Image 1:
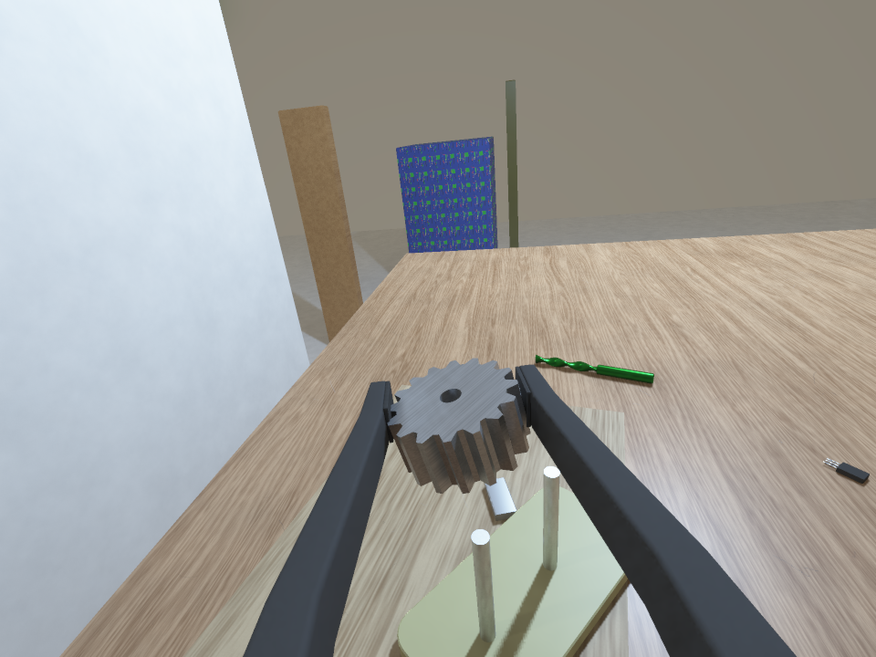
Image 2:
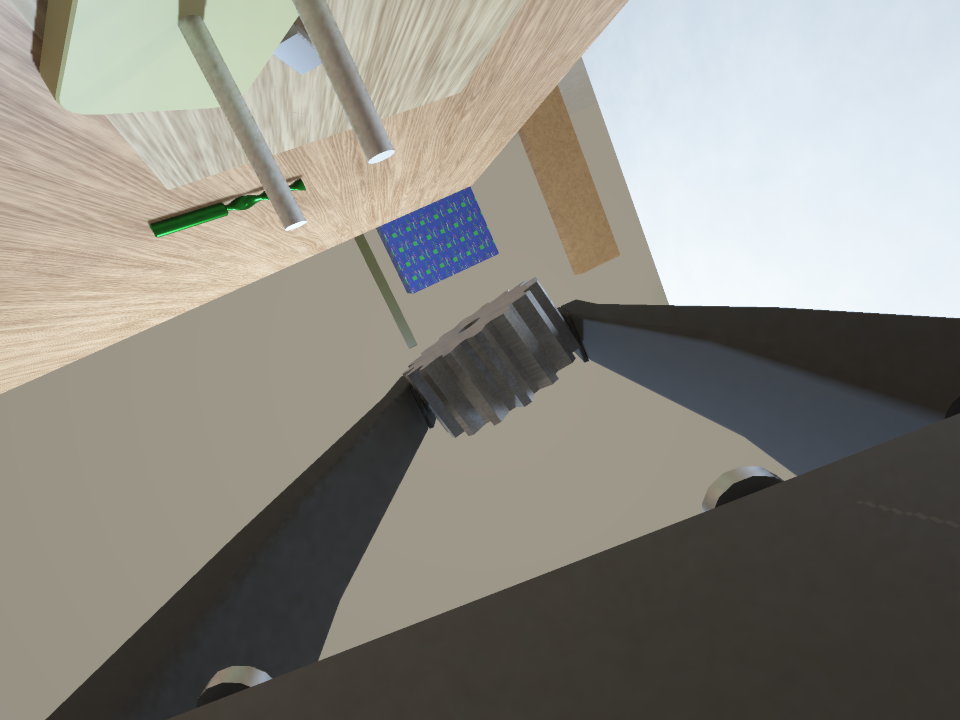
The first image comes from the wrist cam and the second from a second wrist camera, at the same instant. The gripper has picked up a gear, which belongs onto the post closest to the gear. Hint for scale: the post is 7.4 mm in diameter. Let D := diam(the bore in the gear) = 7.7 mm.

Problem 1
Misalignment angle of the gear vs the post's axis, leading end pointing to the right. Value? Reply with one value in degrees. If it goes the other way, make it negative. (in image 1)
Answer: 11
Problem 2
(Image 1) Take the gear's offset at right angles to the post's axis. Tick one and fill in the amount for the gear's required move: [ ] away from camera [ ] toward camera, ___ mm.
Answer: Away from camera, 1.3 mm
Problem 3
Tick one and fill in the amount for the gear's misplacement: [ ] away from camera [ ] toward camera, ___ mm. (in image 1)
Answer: Toward camera, 1.3 mm
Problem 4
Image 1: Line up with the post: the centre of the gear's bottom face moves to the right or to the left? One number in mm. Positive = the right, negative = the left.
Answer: 2.3
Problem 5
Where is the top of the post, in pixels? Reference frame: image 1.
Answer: (480, 536)
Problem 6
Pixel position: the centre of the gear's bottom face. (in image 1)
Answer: (466, 442)
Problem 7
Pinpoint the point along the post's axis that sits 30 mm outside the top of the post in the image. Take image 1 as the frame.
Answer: (476, 480)
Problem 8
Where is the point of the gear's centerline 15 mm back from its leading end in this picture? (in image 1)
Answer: (455, 409)
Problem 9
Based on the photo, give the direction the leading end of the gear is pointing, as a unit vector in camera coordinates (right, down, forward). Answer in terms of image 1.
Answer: [0.29, 0.87, 0.41]
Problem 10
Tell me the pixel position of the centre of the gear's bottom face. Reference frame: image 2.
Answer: (468, 325)
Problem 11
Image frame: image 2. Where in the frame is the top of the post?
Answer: (381, 156)
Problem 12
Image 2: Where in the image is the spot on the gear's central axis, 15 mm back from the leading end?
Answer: (499, 368)
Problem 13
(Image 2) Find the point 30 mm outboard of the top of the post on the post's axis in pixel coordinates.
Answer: (431, 265)
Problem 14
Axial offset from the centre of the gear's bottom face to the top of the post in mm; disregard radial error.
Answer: 49.1 mm
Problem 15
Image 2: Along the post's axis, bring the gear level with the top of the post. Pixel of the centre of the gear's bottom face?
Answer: (389, 152)
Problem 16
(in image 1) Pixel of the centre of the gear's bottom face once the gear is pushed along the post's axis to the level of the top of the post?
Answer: (474, 539)
